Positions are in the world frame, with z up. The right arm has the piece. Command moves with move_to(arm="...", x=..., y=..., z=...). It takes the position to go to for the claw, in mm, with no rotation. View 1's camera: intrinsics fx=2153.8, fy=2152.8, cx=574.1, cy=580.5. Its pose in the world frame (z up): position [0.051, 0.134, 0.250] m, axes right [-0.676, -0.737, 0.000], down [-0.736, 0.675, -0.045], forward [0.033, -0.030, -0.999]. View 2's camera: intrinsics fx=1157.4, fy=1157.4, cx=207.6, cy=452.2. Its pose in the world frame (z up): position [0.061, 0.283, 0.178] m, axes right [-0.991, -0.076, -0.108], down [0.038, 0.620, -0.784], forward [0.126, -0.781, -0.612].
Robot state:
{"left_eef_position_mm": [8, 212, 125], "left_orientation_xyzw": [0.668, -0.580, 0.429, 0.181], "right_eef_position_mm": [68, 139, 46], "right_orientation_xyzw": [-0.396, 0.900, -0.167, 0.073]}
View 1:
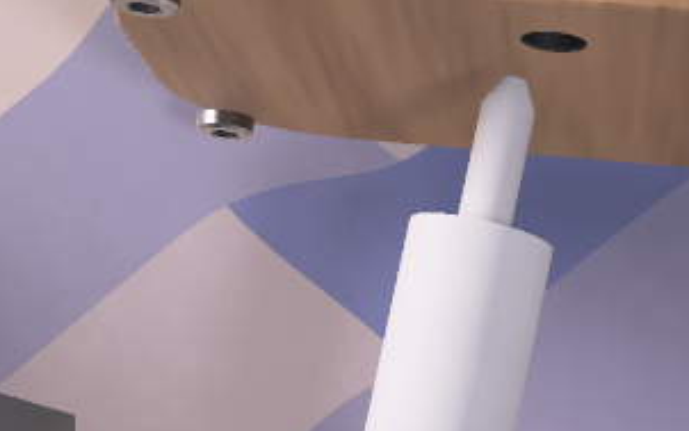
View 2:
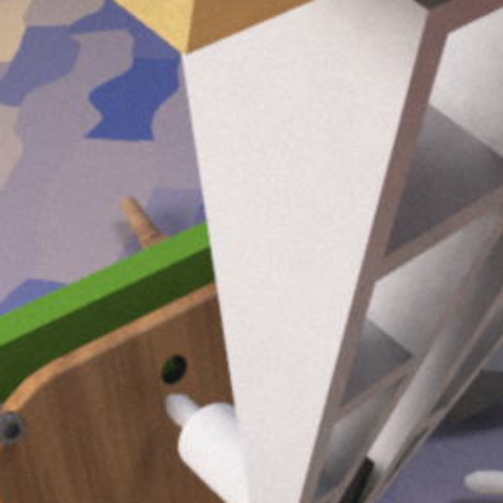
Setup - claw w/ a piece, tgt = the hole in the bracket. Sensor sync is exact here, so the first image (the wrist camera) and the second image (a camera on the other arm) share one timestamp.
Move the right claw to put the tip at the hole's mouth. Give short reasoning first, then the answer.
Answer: Now at [68, 139, 46]
Move by [-1, -4, 4]
x: 68 - 1 = 67
y: 139 - 4 = 135
z: 46 + 4 = 50
So: move_to(arm="right", x=67, y=135, z=50)
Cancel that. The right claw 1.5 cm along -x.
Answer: move_to(arm="right", x=53, y=139, z=46)
